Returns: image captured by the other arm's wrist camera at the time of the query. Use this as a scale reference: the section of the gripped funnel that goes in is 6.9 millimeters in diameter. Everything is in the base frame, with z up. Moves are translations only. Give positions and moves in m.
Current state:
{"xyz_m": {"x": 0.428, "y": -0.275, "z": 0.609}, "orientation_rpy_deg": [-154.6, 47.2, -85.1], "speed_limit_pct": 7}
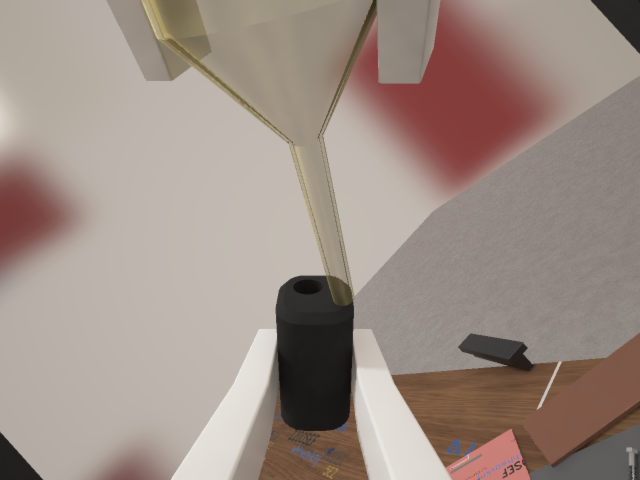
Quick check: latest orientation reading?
[-154.6, 47.2, -85.1]
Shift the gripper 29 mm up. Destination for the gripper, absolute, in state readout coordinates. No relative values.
{"x": 0.428, "y": -0.275, "z": 0.638}
